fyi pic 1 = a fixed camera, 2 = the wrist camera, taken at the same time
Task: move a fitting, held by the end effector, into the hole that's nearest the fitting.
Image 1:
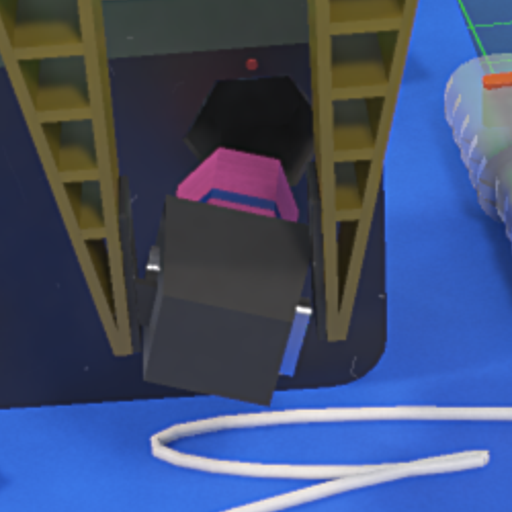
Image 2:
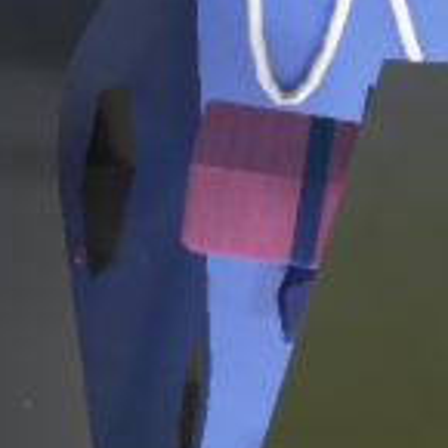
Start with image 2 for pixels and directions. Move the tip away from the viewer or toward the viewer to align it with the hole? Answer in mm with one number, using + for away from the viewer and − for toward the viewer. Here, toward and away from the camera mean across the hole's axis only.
-8.4
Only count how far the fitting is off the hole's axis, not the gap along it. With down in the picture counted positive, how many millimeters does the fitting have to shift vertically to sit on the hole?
1.0 mm
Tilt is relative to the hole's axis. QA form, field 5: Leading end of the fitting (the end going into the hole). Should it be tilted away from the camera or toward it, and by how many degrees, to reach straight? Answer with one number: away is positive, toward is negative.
5°
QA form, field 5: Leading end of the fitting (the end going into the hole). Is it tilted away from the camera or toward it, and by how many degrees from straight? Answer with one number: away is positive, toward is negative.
-5°
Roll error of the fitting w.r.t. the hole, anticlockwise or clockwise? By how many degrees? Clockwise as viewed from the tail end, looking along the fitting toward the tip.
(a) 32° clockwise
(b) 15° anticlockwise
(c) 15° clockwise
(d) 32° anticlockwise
c
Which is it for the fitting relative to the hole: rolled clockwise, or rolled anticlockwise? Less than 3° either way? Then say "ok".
clockwise
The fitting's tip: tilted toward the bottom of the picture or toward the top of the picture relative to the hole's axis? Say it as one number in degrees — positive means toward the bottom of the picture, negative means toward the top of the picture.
-5
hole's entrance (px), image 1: [256, 133]
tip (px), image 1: [238, 195]
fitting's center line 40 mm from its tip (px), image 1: [221, 321]
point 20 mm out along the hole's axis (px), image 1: [261, 189]
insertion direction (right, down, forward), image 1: [0.02, -0.56, 0.83]
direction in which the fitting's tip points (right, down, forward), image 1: [0.14, -0.58, 0.80]
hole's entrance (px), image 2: [110, 178]
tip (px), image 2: [195, 176]
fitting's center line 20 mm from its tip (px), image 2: [337, 197]
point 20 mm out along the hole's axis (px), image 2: [261, 187]
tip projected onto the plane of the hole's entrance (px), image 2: [125, 171]
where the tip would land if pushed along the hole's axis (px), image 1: [236, 168]
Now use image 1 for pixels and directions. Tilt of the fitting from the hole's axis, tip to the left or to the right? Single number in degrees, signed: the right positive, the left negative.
7
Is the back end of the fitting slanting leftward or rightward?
It slants leftward.
